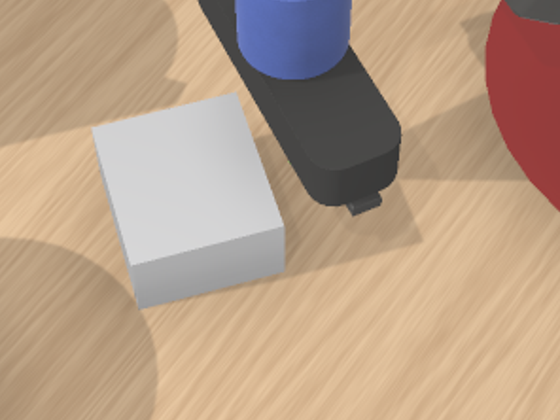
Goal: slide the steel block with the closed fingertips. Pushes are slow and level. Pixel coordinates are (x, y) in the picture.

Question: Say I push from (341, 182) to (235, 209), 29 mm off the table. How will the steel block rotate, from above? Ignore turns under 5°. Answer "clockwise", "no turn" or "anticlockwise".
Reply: clockwise
